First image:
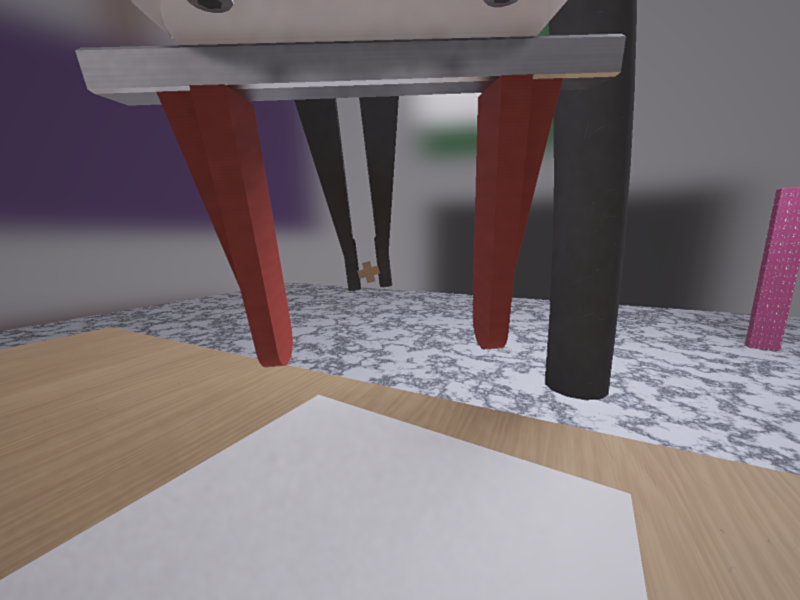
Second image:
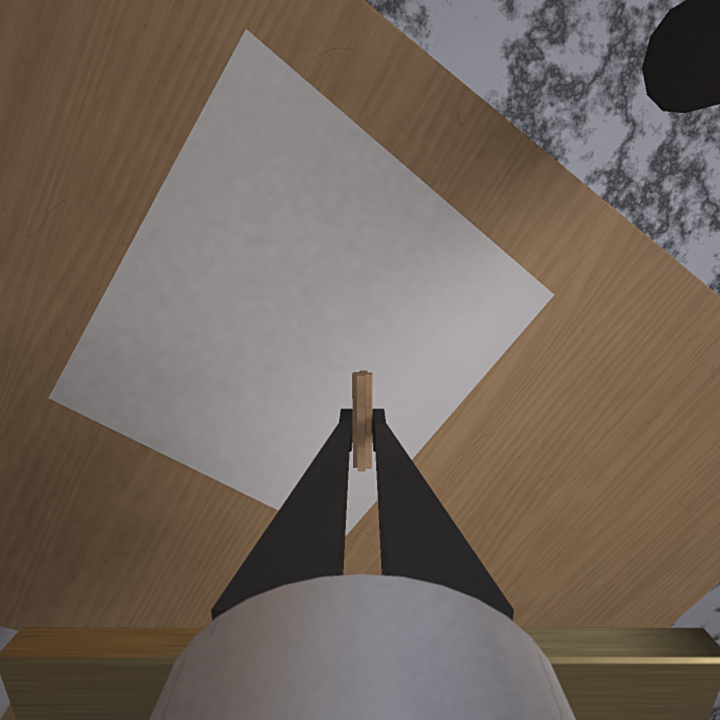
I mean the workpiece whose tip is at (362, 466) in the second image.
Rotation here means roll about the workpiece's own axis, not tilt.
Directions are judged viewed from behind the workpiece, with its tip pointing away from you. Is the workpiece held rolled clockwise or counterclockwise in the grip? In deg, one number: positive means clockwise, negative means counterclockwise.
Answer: 8
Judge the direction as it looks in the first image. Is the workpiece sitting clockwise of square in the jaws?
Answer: No
